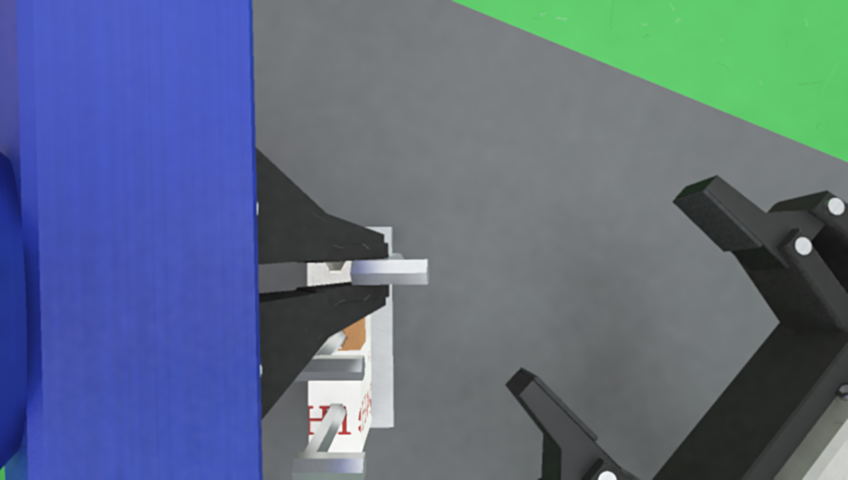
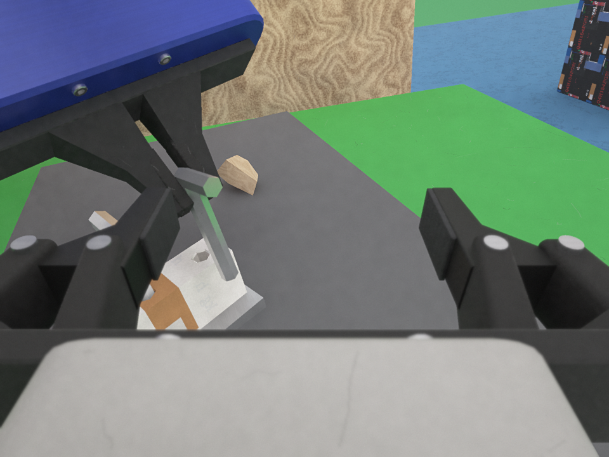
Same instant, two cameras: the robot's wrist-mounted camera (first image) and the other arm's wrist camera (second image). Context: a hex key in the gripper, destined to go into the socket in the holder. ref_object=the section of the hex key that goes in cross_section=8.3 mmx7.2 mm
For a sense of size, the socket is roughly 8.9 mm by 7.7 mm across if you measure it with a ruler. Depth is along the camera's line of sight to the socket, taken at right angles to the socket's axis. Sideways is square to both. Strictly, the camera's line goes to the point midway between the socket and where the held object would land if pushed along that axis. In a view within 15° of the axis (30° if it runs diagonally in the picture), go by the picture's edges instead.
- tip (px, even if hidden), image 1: (396, 261)
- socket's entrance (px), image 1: (334, 262)
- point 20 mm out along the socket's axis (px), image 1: (323, 265)
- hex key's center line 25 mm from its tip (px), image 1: (384, 265)
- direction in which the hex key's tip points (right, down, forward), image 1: [0.10, -0.01, 0.99]
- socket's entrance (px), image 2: (200, 255)
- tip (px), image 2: (230, 276)
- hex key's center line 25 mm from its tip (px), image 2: (211, 233)
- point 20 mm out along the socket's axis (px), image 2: (187, 225)
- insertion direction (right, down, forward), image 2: [0.16, 0.78, 0.60]
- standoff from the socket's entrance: 0.5 mm
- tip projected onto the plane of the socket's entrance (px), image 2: (230, 276)
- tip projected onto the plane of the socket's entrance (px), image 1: (396, 261)

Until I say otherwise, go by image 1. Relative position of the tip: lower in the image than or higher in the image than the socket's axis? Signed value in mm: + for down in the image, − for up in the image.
-0.1

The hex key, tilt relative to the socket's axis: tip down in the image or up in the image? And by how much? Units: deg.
0 degrees

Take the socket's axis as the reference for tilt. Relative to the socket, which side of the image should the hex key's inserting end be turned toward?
Left

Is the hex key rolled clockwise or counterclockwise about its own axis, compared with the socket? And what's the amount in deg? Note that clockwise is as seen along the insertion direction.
1 degree counterclockwise
